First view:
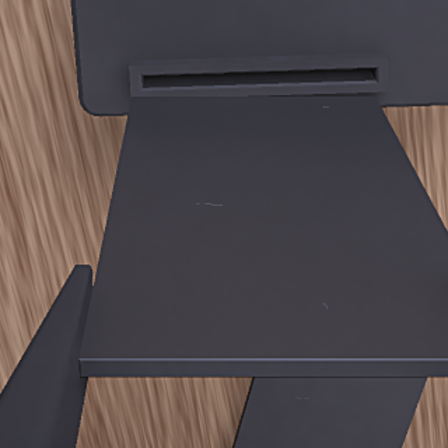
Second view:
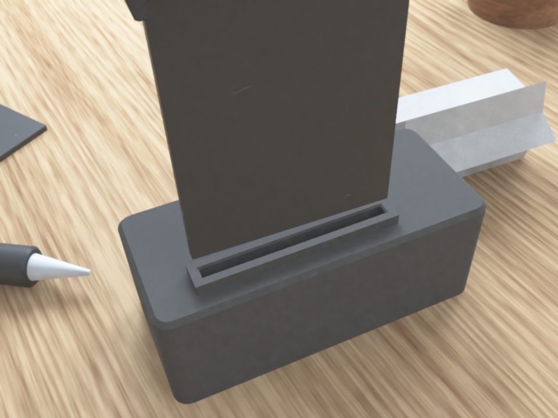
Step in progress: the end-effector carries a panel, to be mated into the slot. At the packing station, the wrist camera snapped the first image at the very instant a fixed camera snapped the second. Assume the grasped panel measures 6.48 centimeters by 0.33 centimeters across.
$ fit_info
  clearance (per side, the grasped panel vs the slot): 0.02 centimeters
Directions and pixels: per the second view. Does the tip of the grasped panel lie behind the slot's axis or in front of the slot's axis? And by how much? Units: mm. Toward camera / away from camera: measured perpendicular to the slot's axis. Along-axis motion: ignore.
in front, 3.2 mm
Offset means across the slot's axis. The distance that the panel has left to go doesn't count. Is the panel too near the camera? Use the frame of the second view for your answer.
Yes
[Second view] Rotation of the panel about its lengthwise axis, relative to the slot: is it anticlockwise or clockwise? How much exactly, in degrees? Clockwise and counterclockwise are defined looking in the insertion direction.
clockwise, 2°
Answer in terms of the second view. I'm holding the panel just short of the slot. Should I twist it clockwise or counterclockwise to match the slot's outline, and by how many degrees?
Counterclockwise, 2 degrees.
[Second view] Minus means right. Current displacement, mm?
1.0 mm
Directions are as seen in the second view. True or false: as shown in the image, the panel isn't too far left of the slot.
False
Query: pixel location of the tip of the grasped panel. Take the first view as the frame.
(253, 102)
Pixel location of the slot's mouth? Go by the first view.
(258, 79)
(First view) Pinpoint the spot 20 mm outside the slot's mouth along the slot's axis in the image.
(264, 108)
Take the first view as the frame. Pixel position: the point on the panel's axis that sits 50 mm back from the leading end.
(269, 200)
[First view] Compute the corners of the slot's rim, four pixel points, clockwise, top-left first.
(141, 76), (376, 69), (376, 81), (141, 88)
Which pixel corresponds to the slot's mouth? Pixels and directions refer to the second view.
(295, 239)
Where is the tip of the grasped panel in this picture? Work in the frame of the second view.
(291, 224)
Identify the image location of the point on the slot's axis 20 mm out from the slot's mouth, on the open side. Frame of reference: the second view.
(294, 194)
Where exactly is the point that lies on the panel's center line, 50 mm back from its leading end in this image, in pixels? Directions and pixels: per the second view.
(287, 88)
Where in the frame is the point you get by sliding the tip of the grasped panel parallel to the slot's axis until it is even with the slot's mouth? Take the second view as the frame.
(292, 246)
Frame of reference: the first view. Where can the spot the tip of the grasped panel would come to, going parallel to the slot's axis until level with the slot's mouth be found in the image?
(251, 87)
